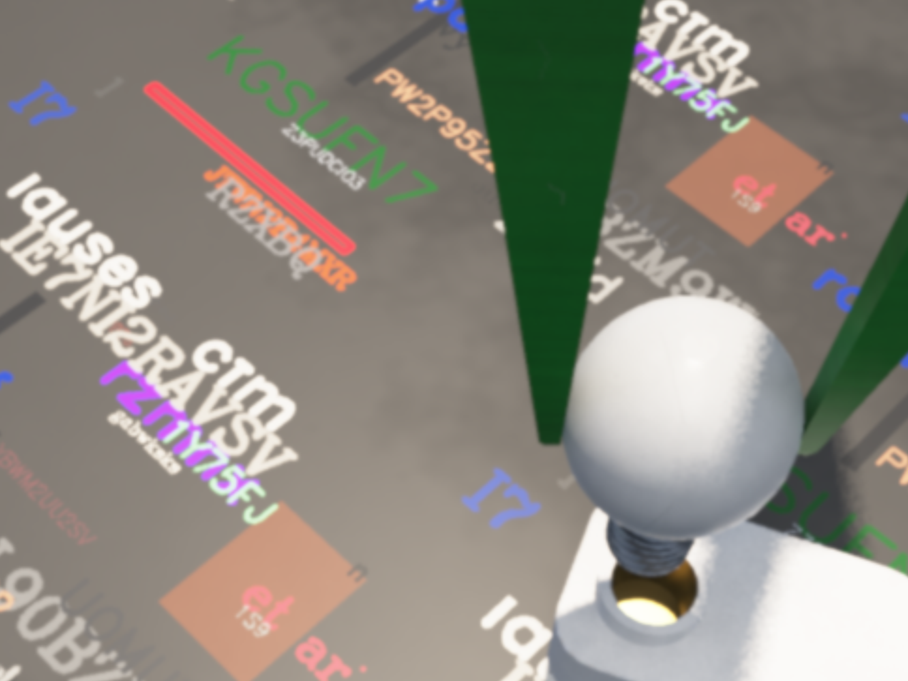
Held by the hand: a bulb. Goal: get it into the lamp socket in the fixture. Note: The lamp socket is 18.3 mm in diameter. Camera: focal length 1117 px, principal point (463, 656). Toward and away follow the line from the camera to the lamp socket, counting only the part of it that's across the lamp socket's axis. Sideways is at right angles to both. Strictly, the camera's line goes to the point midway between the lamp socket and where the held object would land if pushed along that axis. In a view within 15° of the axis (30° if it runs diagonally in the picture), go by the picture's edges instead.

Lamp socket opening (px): (654, 583)
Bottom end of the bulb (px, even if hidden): (648, 538)
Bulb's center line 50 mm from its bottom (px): (691, 377)
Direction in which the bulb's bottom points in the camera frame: [0.03, 0.38, 0.93]
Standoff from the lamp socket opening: 19.4 mm
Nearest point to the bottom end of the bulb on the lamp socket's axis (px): (673, 538)
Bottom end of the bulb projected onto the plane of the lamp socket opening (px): (632, 583)
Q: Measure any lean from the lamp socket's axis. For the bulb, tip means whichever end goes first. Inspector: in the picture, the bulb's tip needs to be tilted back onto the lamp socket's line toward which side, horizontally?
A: Left
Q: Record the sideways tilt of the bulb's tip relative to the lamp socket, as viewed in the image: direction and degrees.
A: Right, 3°
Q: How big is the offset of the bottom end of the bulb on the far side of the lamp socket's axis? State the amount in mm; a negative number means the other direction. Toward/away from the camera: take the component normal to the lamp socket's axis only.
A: -1.8
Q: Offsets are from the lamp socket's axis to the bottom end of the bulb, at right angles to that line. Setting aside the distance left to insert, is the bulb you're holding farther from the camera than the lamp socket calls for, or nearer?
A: Nearer
